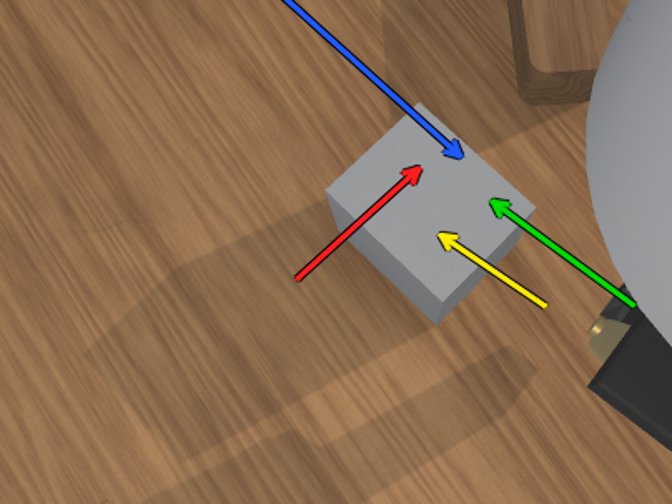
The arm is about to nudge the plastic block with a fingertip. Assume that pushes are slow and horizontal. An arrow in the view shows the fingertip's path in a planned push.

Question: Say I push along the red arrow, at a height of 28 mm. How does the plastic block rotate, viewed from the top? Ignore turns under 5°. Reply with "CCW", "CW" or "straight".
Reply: CW
